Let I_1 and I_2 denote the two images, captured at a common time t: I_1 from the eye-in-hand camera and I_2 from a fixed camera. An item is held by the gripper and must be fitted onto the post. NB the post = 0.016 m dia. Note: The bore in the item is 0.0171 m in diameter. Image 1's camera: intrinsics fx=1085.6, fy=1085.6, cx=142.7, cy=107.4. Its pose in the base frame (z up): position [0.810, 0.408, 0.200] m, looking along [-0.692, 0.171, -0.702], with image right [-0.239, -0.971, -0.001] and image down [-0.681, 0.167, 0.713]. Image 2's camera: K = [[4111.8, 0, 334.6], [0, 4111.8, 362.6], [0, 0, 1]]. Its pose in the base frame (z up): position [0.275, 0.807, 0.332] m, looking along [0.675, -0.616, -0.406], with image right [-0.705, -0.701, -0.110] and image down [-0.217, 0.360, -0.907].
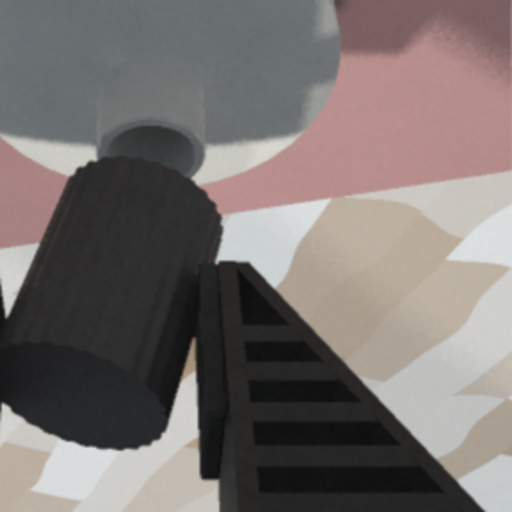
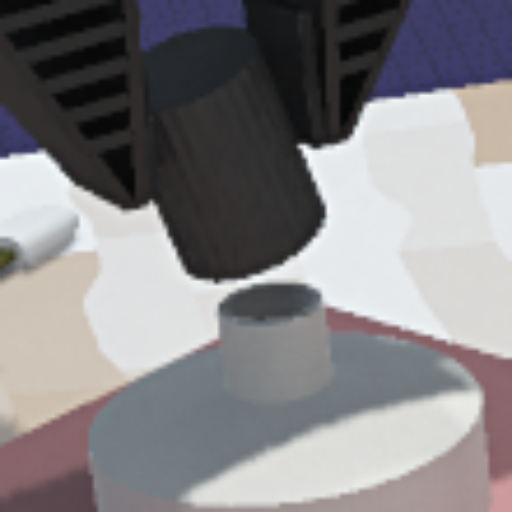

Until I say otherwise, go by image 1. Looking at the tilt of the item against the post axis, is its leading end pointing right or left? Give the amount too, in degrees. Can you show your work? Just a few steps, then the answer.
Leading end at x=143, y=213
20 mm back along its center line: x=99, y=332
If it were straight, that would be at x=142, y=338
The difference has a component of 43.0 px left
At about 7.95 px/mm, that's 43.0 / 7.95 = 5.4 mm
Its tail end leans asin(5.4 / 20) = 16° that way, so its leading end points right
Final answer: Right, 16 degrees

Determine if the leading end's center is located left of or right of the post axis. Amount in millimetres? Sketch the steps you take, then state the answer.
Leading end at x=143, y=213, post at x=150, y=156
Gap along the axis ≈ 10.8 mm
Pushed straight on, it lands at x=143, y=155
Its miss has a component of 7.8 px left
Scale that way ≈ 6.87 px/mm
Offset = 7.8 / 6.87 = 1.1 mm
Final answer: Left, 1.1 mm

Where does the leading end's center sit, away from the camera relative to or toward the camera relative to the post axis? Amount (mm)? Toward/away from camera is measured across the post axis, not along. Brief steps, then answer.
Image 1: leading end at x=143, y=213, post at x=150, y=156
Image 2: leading end at x=254, y=237, post at x=269, y=302
Let g be the gap along the axis, d the offset away from image 1's camera, and s the offset to the right in image 1
s ≈ -1.1 mm
In image 1 it looks 8.0 mm out along the axis: 0.74 g + 0.67 d = 8.0
In image 2 it looks 9.8 mm out along the axis: 0.92 g - 0.35 d + 0.18 s = 9.8
Solving: g = 10.9 mm, d = 0.0 mm
Final answer: 0.0 mm
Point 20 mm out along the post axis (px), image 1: x=151, y=268
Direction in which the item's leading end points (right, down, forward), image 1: [0.27, -0.68, 0.68]
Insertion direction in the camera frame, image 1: [0.00, -0.71, 0.70]
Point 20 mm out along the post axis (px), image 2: x=253, y=177
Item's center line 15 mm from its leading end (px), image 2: x=218, y=153
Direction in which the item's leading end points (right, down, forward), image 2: [0.34, 0.80, 0.50]
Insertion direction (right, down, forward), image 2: [0.11, 0.91, 0.41]
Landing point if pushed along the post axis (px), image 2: x=262, y=304

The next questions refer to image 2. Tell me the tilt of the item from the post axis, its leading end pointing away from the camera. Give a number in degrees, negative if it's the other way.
7

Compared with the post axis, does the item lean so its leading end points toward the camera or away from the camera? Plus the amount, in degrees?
Away, 7 degrees
